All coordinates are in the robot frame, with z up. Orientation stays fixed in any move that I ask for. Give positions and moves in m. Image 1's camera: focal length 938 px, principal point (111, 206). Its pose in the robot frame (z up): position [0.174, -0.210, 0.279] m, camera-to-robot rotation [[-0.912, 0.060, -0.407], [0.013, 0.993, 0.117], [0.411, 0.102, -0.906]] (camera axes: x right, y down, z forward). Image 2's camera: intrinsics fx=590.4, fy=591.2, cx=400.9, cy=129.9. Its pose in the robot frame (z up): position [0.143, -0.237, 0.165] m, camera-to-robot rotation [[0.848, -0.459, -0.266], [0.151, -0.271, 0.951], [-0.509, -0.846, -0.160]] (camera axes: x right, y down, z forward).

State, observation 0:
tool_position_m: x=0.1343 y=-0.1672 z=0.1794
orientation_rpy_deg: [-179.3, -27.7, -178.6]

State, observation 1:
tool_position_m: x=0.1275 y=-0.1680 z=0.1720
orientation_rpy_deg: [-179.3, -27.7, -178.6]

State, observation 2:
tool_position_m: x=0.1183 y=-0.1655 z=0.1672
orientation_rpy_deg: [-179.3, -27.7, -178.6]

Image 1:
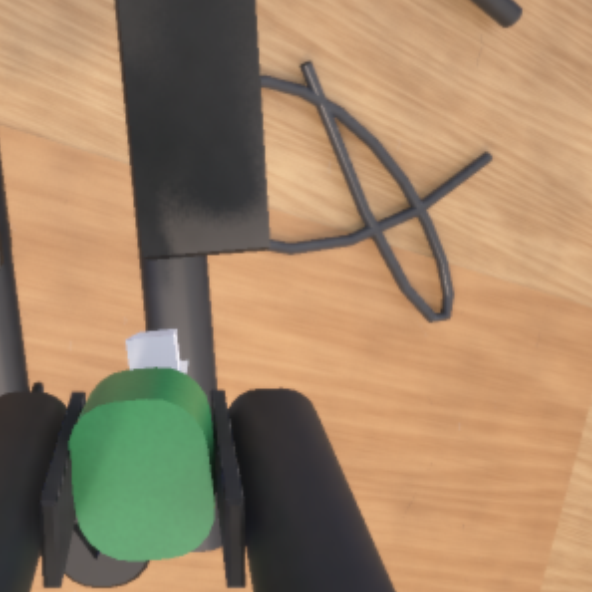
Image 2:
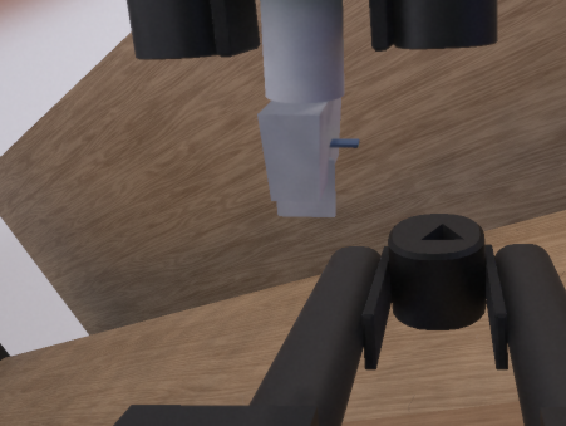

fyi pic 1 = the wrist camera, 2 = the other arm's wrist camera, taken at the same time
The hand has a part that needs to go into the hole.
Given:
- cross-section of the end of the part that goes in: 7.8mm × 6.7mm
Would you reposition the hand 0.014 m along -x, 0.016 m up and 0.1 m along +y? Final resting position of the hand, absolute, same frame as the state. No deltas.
x=0.1043 y=-0.0655 z=0.1832
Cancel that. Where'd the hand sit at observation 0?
x=0.1343 y=-0.1672 z=0.1794
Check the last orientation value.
[-179.3, -27.7, -178.6]
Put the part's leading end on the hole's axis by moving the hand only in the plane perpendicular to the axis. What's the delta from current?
x=0.0124 y=0.0375 z=-0.0066
